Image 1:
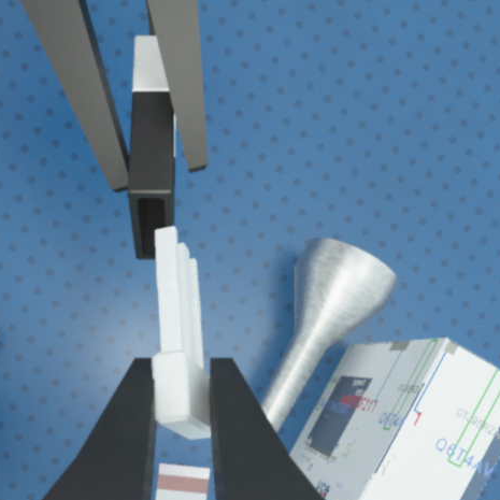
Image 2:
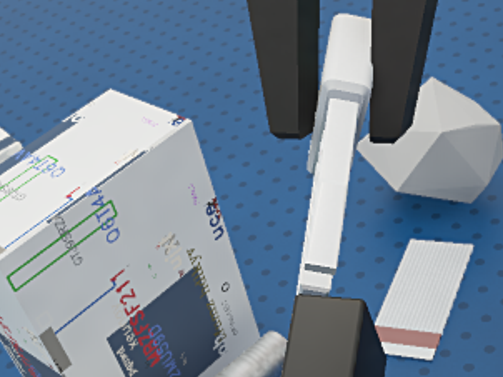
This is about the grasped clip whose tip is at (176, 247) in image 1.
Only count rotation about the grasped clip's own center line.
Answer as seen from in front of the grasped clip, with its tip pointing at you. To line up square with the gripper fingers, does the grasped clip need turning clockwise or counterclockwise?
Counterclockwise
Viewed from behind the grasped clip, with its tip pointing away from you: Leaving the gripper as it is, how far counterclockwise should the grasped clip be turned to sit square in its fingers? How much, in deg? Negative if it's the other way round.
-17
